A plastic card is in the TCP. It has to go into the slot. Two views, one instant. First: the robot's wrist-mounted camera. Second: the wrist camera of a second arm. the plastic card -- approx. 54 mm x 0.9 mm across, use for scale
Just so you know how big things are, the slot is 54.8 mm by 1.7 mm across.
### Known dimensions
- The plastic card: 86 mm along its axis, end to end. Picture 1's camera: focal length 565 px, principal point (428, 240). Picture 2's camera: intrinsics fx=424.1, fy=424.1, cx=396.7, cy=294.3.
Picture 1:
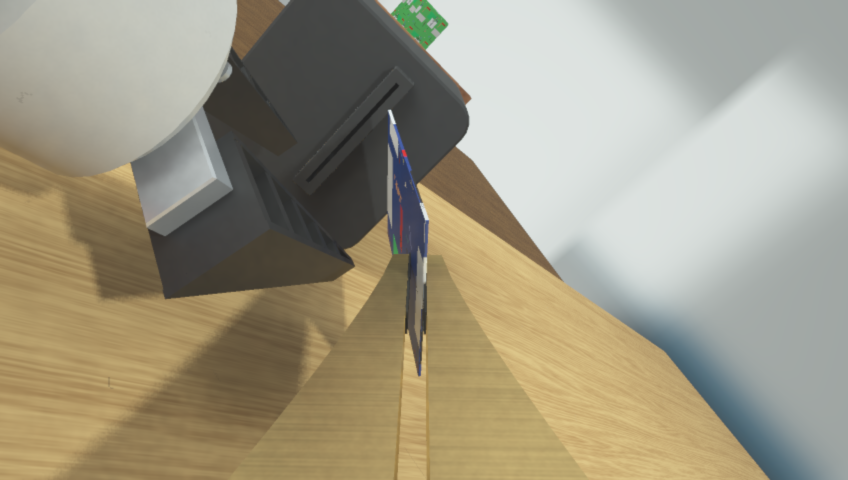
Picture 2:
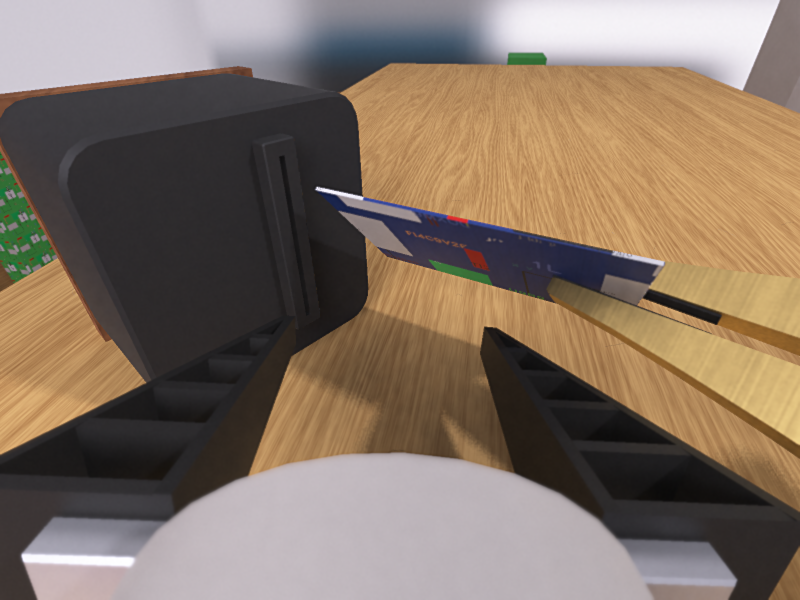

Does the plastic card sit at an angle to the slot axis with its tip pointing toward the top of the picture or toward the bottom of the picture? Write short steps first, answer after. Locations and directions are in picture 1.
Tip at (388, 174)
50 mm back along its center line: (405, 238)
If it were straight, that would be at (379, 216)
The difference has a component of 23.2 px toward the bottom of the picture
At about 2.87 px/mm, that's 23.2 / 2.87 = 8.1 mm
Its back end leans asin(8.1 / 50) = 9° that way, so its tip points toward the top of the picture
=> up
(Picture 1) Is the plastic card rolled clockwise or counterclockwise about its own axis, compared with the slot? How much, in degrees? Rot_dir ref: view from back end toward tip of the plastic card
counterclockwise, 43 degrees
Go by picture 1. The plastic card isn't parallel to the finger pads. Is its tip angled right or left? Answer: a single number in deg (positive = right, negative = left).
-10
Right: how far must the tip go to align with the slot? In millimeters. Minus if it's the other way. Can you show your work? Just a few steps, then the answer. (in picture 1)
Tip at (388, 174), slot at (351, 134)
Gap along the axis ≈ 4.4 mm
Pushed straight in, it lands at (389, 171)
Its miss has a component of 36.8 px right
Scale that way ≈ 2.46 px/mm
Offset = 36.8 / 2.46 = 15.0 mm
=> -15.0
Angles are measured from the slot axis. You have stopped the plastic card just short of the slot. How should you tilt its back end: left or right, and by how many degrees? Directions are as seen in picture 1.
Left, 10°
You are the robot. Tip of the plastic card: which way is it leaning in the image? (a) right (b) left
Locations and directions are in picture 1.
b
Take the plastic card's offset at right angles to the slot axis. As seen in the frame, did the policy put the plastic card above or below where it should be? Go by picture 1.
Below
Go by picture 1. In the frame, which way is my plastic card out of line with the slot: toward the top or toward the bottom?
bottom
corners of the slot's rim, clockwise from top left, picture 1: (395, 83), (398, 86), (309, 182), (306, 179)
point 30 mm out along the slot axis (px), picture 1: (340, 152)
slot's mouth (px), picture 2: (296, 244)
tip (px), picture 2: (357, 227)
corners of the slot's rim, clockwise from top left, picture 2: (279, 158), (284, 157), (310, 312), (306, 314)
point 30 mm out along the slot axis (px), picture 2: (362, 280)
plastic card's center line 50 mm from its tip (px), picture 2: (502, 264)
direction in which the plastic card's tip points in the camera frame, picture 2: [-0.87, -0.27, 0.41]
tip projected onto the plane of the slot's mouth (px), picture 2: (348, 223)
